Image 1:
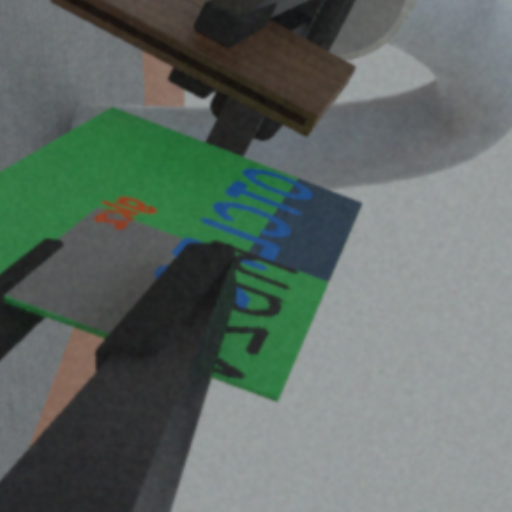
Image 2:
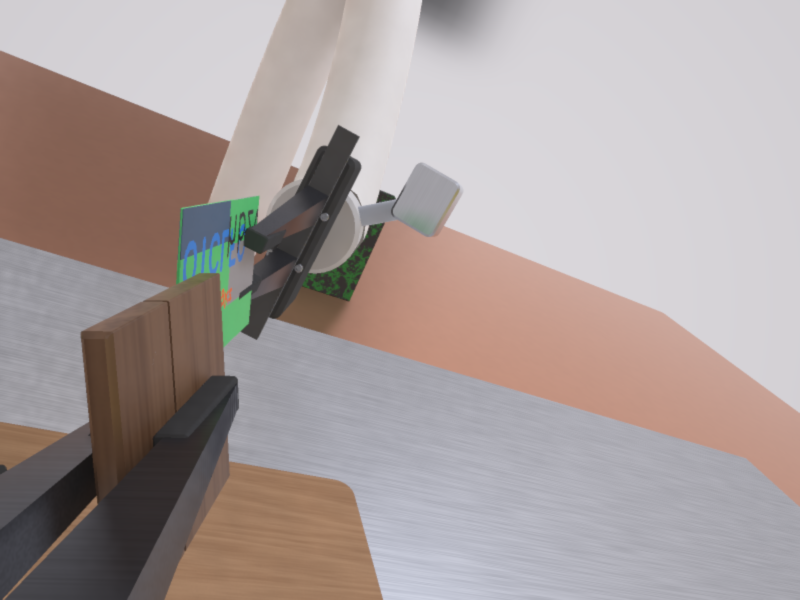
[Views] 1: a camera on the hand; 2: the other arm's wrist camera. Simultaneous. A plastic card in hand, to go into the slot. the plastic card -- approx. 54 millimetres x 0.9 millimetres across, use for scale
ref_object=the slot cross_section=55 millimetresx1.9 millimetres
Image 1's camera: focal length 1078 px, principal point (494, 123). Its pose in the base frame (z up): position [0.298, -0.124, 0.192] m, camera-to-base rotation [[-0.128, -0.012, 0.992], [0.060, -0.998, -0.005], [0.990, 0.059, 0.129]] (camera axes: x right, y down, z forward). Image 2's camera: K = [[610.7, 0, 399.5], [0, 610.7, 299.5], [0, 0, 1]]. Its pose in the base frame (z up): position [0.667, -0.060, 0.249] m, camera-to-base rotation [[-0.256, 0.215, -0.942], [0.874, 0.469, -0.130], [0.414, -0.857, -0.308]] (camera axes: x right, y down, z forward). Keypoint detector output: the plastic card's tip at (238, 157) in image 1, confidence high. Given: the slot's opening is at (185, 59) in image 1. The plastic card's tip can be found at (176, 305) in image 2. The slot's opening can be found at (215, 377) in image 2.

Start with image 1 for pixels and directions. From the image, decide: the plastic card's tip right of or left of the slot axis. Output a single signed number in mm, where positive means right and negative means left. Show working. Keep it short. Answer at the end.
Tip at (238, 157), slot at (185, 59)
Gap along the axis ≈ 5.2 mm
Pushed straight in, it lands at (244, 150)
Its miss has a component of 53.6 px right
Scale that way ≈ 4.82 px/mm
Offset = 53.6 / 4.82 = 11.1 mm
Answer: 11.1
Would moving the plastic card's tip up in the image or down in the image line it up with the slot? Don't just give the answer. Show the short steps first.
Tip at (238, 157), slot at (185, 59)
Gap along the axis ≈ 5.2 mm
Pushed straight in, it lands at (244, 150)
Its miss has a component of 91.8 px down in the image
Scale that way ≈ 4.74 px/mm
Offset = 91.8 / 4.74 = 19.4 mm
Answer: Up
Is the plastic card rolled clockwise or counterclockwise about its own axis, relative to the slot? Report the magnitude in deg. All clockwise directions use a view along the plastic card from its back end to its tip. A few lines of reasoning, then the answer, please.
Across its tip, its midline runs from (118, 111) to (355, 202)
Matched to the slot, that would run from (124, 97) to (349, 215)
So it's rolled about 7° counterclockwise
Answer: Counterclockwise, 7 degrees
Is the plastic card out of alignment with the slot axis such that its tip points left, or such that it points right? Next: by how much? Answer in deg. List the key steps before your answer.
Tip at (238, 157)
50 mm back along its center line: (163, 235)
If it were straight, that would be at (163, 235)
The difference has a component of 0.0 px right
At about 6.28 px/mm, that's 0.0 / 6.28 = 0.0 mm
Its back end leans asin(0.0 / 50) = 0° that way
Answer: 0 degrees
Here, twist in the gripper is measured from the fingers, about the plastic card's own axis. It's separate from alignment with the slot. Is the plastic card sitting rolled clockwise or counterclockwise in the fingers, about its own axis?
Clockwise
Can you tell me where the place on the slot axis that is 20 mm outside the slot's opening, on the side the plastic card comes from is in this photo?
(154, 76)
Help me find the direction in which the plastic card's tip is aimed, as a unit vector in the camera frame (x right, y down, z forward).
[0.01, -0.22, 0.98]
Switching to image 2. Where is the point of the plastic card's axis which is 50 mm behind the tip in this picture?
(228, 275)
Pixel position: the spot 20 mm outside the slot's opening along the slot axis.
(235, 356)
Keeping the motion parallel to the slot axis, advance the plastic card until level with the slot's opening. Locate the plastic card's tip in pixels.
(168, 309)
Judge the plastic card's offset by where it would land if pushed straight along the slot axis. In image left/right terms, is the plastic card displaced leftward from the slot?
Yes
